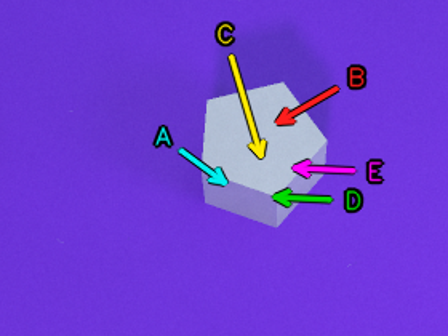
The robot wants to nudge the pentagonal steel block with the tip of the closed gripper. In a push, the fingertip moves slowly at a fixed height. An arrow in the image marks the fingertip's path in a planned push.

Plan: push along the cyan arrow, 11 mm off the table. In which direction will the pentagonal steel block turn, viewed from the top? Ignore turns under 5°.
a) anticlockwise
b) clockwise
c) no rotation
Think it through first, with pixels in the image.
The push goes from (181, 150) to (224, 182).
In the image, it goes mostly right.
The center of mass is at (259, 154). Projected to the push's height, it's at (259, 162).
The push's line passes below the center of mass.
Pushing right, below the center of mass, turns it counterclockwise.
Answer: a
